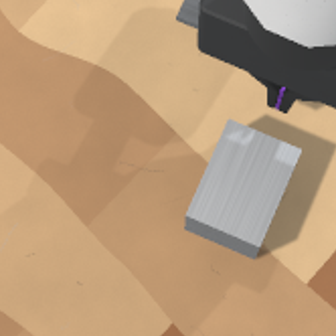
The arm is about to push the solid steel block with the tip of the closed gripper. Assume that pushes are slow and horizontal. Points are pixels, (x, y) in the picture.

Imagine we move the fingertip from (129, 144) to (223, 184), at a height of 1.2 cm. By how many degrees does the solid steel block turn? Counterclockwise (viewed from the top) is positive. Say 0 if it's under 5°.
0

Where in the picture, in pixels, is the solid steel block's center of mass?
(241, 190)

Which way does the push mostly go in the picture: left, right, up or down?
right
